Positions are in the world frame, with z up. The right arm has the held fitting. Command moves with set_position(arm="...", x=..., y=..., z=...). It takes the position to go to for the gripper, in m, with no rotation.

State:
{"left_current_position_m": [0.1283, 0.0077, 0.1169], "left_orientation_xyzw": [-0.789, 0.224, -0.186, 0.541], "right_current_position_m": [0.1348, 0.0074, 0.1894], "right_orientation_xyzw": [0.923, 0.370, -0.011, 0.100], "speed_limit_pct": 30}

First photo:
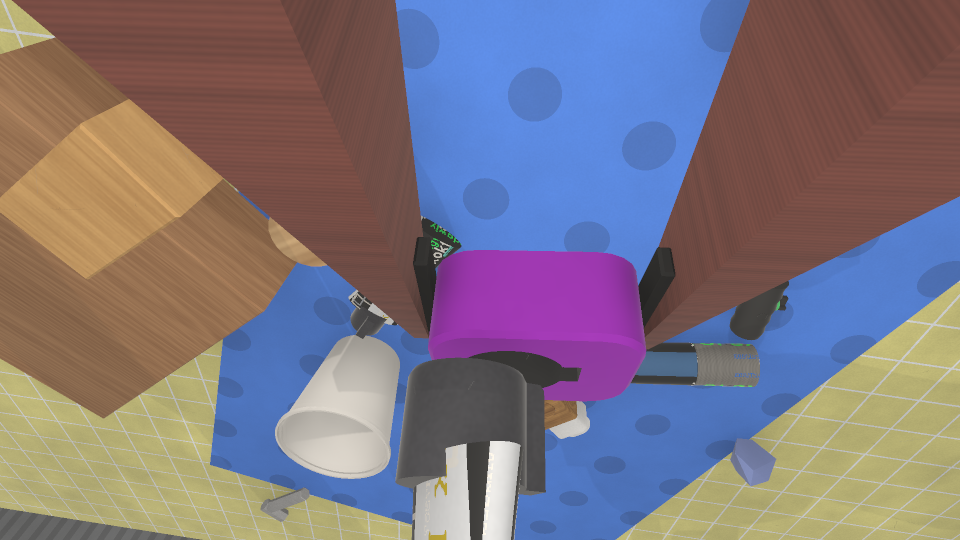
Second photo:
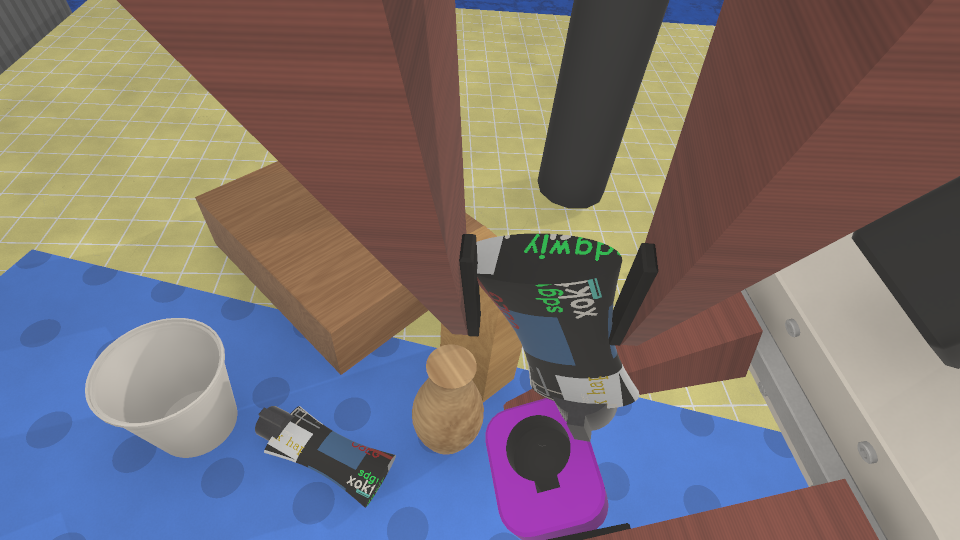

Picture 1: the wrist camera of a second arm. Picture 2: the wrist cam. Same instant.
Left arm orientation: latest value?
[-0.789, 0.224, -0.186, 0.541]

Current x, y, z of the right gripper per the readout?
[0.1348, 0.0074, 0.1894]
